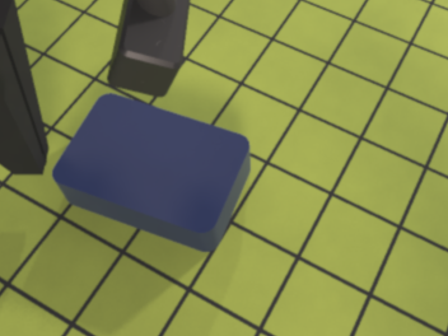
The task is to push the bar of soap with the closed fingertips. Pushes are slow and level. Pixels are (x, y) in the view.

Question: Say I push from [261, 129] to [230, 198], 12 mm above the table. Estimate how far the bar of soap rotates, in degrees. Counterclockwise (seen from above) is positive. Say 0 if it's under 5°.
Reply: -33
